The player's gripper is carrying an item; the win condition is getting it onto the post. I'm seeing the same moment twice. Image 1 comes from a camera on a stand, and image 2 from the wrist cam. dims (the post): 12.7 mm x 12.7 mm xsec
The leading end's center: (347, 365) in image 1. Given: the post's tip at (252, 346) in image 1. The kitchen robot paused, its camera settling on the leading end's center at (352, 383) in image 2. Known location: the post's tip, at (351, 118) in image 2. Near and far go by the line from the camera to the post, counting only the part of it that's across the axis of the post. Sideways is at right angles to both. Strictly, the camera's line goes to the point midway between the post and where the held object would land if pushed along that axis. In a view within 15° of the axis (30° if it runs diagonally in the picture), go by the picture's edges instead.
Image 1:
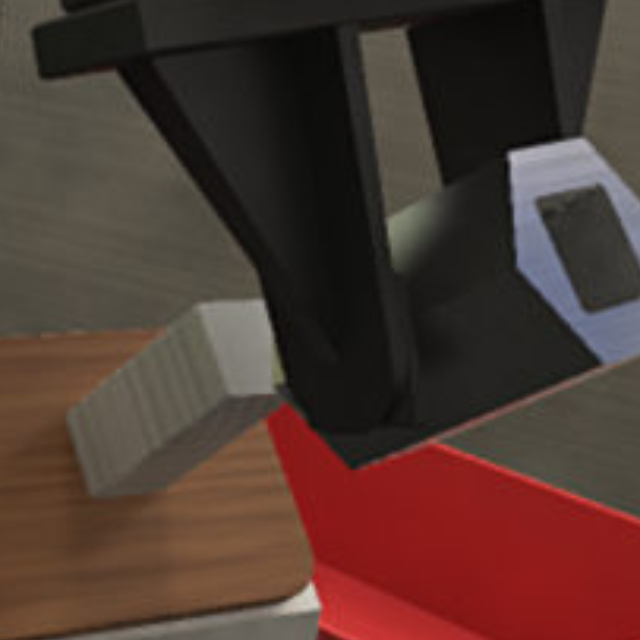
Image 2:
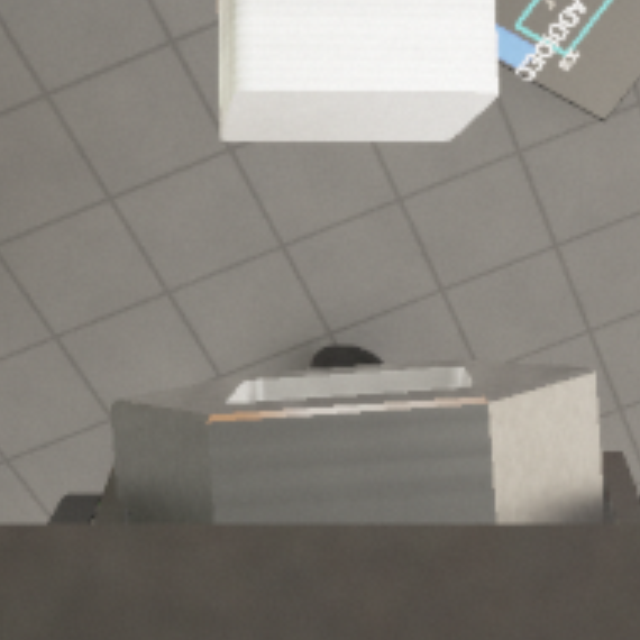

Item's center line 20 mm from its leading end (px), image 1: (471, 305)
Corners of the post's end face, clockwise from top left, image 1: (196, 302), (273, 299), (308, 390), (229, 396)
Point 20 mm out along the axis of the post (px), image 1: (350, 271)
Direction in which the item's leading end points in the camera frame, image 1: [-0.55, 0.41, 0.73]
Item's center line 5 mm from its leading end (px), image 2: (358, 472)
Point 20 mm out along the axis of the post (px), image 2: (362, 515)
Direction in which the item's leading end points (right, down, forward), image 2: [-0.07, -1.00, -0.02]
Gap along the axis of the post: 13 mm
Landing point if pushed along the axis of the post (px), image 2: (345, 150)
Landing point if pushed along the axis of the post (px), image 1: (282, 411)
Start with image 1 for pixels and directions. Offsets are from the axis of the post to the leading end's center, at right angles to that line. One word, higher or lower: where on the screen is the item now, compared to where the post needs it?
lower
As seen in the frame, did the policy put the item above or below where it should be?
Below
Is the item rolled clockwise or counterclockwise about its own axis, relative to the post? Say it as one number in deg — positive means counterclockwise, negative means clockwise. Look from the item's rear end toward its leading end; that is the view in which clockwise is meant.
10
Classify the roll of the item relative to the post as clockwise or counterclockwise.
Counterclockwise
